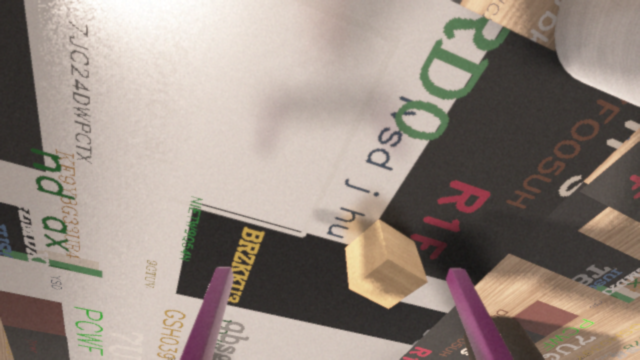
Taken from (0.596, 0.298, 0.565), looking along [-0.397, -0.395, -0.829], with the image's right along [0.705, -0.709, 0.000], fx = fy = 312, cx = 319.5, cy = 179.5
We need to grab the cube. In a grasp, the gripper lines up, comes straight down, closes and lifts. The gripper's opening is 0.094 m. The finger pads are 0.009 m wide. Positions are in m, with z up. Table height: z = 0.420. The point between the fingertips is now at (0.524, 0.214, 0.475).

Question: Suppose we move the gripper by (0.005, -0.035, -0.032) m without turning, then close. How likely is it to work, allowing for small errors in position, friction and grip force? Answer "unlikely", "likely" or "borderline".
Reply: unlikely
